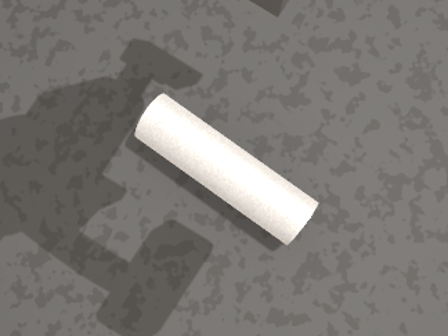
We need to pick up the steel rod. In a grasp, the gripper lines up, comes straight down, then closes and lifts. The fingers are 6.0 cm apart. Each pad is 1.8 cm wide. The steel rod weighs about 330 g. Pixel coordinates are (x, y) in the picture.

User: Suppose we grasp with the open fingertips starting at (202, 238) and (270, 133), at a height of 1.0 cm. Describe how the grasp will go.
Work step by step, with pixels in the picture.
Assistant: Way in: clear.
The fingers overlap it by 1.4 cm from their tips.
Width at the pads: 2.4 cm
Once gripped, the pads press on it head-on.
Weight: about 330 g
Center of mass: (225, 169), 0.8 cm horizontally from the middle of where it's gripped
The pads can hold that.
Answer: It's held firmly, and lifts cleanly.
